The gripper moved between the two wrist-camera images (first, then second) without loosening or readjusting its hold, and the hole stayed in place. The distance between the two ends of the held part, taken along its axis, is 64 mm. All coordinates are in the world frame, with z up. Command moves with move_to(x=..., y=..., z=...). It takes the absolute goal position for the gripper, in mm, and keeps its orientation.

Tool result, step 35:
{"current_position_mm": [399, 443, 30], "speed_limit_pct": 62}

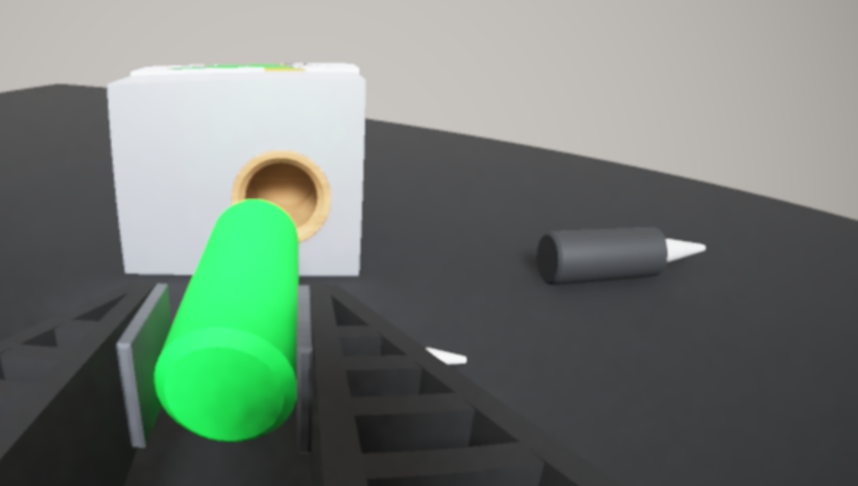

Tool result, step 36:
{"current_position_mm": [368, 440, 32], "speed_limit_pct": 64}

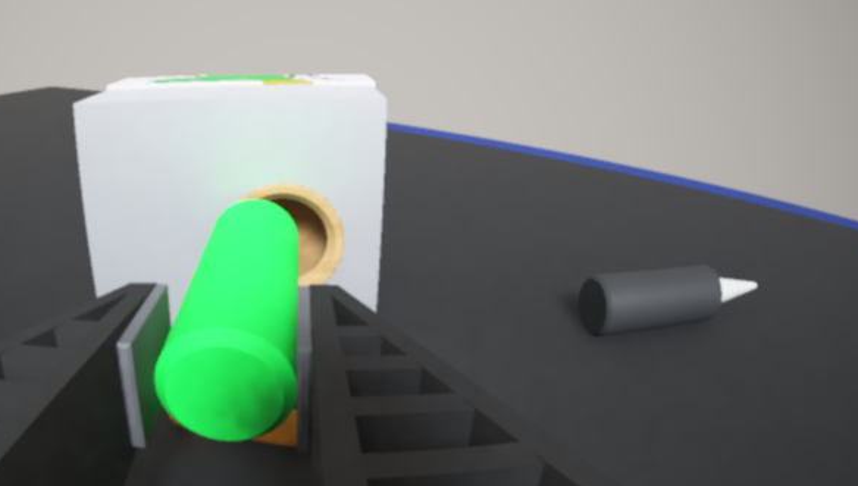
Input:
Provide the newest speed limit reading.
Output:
64%
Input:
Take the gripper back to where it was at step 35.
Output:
move_to(x=399, y=443, z=30)
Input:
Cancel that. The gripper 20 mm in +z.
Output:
move_to(x=368, y=440, z=52)
